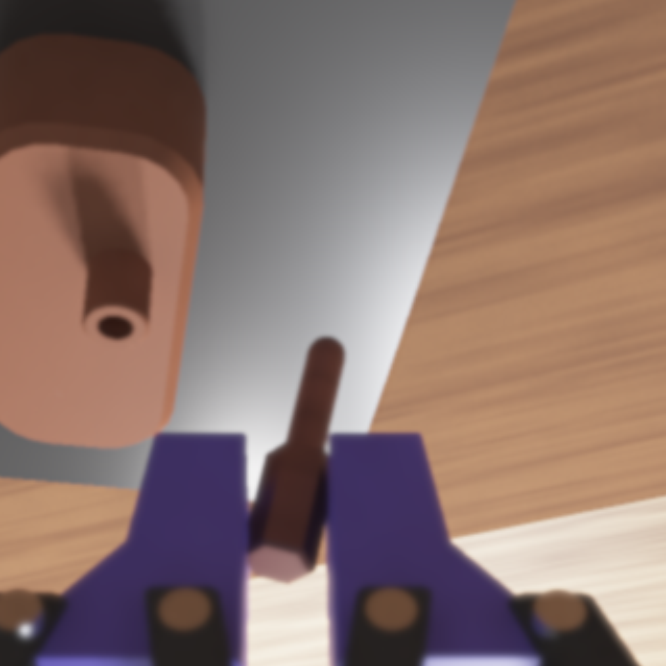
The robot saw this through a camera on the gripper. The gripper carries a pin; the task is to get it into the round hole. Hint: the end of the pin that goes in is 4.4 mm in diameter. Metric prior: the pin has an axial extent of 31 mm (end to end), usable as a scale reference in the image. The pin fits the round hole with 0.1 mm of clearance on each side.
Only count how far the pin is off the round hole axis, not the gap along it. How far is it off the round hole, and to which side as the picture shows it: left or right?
25.5 mm to the right
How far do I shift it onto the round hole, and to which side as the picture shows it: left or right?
25.5 mm to the left
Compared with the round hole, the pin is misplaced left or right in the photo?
Right
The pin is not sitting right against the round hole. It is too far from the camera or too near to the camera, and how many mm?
Too near to the camera, by 12.0 mm.
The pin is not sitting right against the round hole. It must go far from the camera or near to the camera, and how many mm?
Far from the camera, by 12.0 mm.
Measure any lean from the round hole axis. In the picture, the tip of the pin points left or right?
right
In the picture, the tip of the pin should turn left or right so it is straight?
left
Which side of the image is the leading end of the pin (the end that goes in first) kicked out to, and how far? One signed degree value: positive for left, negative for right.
-11°
